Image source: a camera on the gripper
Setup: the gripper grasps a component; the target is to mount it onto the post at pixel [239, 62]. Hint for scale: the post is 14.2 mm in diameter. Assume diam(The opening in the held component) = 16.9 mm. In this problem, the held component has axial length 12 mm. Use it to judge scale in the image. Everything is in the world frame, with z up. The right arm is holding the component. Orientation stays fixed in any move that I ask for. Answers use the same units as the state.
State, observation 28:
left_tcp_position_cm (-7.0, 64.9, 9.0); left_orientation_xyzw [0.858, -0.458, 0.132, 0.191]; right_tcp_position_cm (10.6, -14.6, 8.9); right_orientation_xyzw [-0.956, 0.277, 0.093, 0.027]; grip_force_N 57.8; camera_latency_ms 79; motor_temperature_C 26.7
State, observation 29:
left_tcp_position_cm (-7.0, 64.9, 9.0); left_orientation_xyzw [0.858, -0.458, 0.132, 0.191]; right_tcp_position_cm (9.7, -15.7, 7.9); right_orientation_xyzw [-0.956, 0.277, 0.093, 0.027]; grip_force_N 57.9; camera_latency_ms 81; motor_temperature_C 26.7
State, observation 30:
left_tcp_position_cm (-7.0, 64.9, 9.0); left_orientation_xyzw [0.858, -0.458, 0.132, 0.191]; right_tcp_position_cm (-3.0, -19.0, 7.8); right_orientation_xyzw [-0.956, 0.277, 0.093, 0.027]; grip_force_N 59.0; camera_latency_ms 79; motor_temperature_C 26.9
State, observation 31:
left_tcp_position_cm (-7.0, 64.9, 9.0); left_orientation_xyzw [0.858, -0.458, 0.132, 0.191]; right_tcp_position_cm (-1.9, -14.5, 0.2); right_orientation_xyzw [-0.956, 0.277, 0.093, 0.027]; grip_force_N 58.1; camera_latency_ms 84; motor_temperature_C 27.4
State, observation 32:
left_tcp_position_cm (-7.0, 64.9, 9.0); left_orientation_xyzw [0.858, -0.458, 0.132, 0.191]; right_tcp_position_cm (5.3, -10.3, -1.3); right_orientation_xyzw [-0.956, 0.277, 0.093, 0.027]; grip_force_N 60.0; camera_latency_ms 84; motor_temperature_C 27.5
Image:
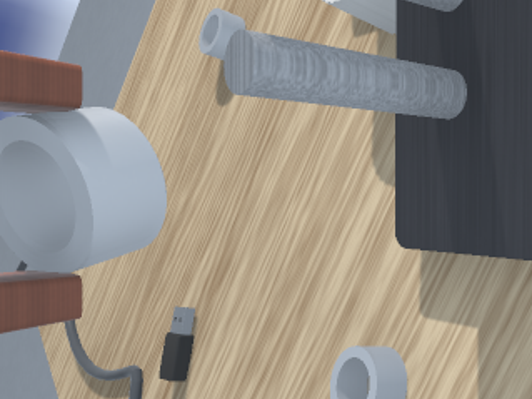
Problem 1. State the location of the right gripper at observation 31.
(-1.9, -14.5, 0.2)

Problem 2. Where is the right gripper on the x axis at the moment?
5.3
